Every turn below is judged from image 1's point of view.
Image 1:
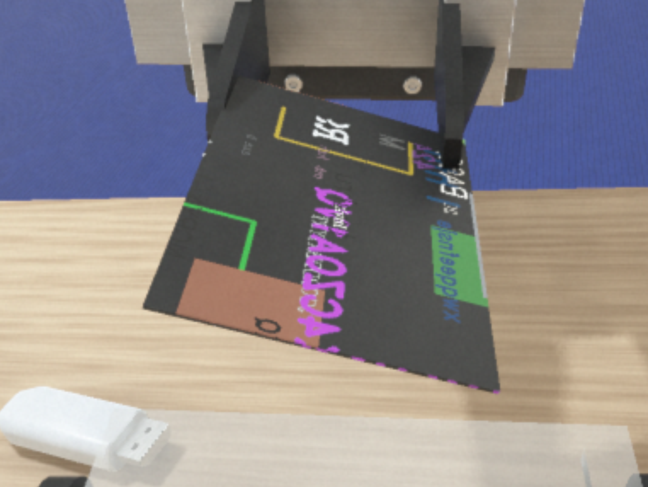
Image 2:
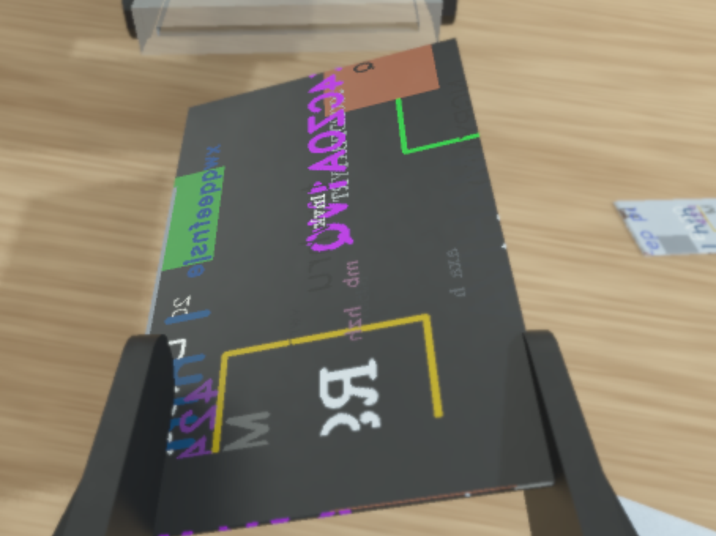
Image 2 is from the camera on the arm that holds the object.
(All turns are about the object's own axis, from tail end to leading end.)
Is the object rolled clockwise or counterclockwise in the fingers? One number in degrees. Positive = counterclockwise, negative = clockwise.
-16
